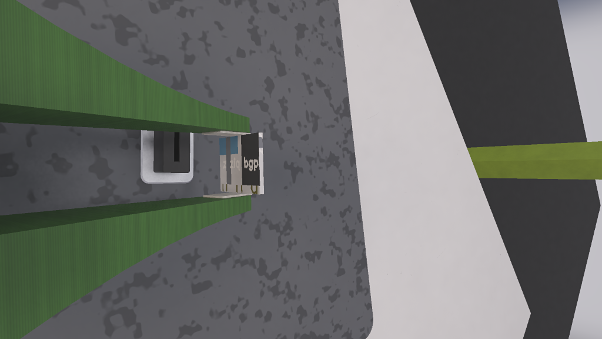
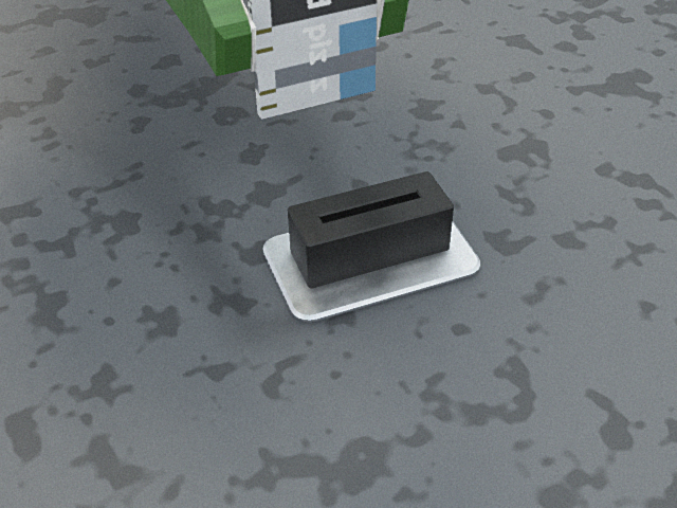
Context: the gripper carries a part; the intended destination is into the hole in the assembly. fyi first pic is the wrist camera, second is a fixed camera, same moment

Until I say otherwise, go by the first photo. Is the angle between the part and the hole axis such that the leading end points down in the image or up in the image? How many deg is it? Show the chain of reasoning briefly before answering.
Leading end at (221, 164)
30 mm back along its center line: (258, 163)
If it were straight, that would be at (258, 163)
The difference has a component of 0.4 px up in the image
At about 2.55 px/mm, that's 0.4 / 2.55 = 0.2 mm
Its back end leans asin(0.2 / 30) = 0° that way
So: 0°
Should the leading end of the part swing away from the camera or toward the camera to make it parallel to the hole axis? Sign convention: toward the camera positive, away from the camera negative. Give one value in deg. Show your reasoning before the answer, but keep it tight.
If it were straight, the part would be seen about 28° from end-on
It's seen about 28° from end-on
Its back end leans 28 - 28 = 0°
So: 0
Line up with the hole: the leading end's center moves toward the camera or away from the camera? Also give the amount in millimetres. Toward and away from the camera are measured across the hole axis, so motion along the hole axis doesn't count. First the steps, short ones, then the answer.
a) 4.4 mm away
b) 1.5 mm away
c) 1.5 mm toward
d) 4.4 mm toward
The first photo: leading end at (221, 164), hole at (177, 137)
The second photo: leading end at (317, 102), hole at (370, 206)
Let g be the gap along the axis, d the offset away from the first photo's camera, and s the offset downward in the first photo
s ≈ 15.1 mm
In the first photo it looks 16.5 mm out along the axis: 0.38 g + 0.92 d - 0.09 s = 16.5
In the second photo it looks 20.1 mm out along the axis: 0.76 g - 0.56 d - 0.34 s = 20.1
Solving: g = 36.4 mm, d = 4.4 mm
So: d
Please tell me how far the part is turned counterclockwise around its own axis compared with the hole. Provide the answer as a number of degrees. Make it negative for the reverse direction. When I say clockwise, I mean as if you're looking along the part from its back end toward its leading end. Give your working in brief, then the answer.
Across its leading end, its midline runs from (221, 138) to (222, 191)
Matched to the hole, that would run from (222, 138) to (221, 191)
So it's rolled about 2° counterclockwise
So: 2
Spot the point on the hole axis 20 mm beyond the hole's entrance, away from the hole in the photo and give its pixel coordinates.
(193, 135)
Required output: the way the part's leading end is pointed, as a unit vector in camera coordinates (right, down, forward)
[-0.64, 0.01, 0.77]
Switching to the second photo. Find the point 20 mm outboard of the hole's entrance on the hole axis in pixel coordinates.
(371, 136)
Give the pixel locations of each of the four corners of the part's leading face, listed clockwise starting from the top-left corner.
(257, 114), (370, 86), (375, 91), (261, 120)
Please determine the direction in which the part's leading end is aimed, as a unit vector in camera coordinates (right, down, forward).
[0.02, 0.73, 0.68]
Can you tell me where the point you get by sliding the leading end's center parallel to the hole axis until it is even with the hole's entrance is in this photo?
(321, 239)
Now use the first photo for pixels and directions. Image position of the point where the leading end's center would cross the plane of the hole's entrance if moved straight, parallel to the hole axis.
(188, 165)
